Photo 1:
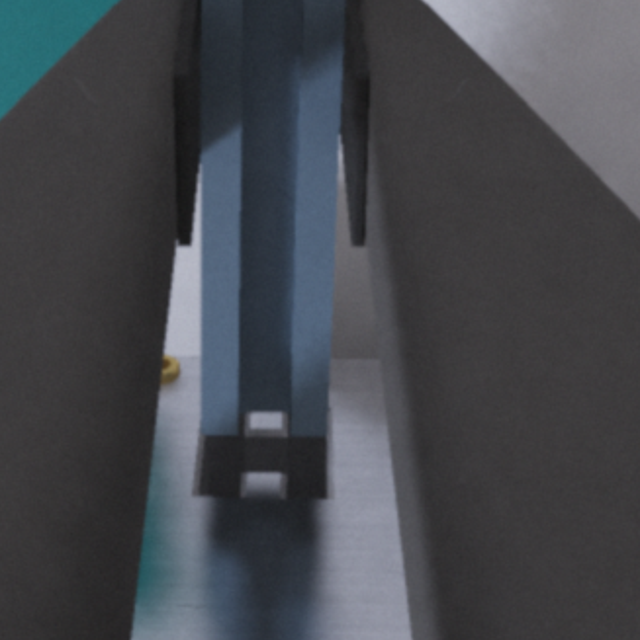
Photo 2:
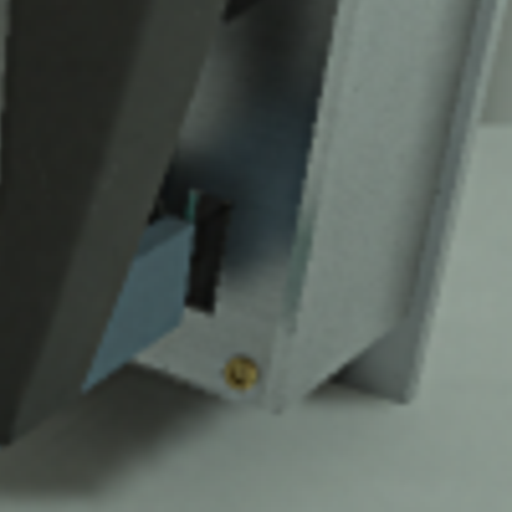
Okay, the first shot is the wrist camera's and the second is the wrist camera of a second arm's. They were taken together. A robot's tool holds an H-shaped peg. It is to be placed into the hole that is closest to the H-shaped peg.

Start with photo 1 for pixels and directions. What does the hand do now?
It's lined up and straight, so guide it straight in.
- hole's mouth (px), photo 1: [265, 450]
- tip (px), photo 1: [264, 396]
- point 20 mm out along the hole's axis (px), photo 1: [264, 310]
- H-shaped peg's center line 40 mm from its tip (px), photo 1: [270, 88]
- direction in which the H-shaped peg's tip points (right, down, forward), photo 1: [-0.02, 0.93, 0.36]
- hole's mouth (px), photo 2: [169, 243]
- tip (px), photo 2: [140, 260]
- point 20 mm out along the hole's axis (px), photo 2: [95, 289]
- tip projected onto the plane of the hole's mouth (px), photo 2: [169, 242]
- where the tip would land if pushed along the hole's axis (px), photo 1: [264, 450]
